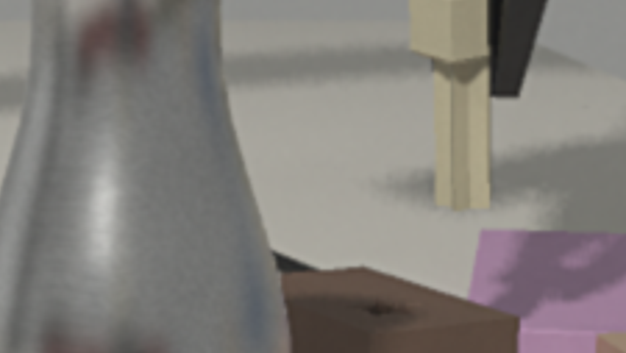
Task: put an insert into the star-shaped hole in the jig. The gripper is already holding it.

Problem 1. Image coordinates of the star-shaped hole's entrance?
(386, 307)
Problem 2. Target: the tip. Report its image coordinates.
(465, 204)
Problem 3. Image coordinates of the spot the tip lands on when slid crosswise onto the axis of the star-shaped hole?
(390, 210)
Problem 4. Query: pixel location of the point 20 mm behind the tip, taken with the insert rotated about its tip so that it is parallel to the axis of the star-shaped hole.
(471, 85)
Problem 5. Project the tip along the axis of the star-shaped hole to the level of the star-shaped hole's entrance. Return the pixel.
(461, 299)
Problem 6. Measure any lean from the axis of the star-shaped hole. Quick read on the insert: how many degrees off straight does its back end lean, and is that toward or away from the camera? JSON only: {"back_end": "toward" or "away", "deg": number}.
{"back_end": "toward", "deg": 6.4}
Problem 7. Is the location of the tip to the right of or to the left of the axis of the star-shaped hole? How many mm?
right, 12 mm
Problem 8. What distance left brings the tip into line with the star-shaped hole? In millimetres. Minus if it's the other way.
12
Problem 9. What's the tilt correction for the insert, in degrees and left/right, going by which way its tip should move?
3.2° left
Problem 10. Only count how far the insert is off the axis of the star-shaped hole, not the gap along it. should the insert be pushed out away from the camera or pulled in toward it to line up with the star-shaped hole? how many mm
pulled in toward the camera, 8 mm
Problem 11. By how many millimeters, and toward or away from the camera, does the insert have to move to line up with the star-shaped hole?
8 mm toward the camera.
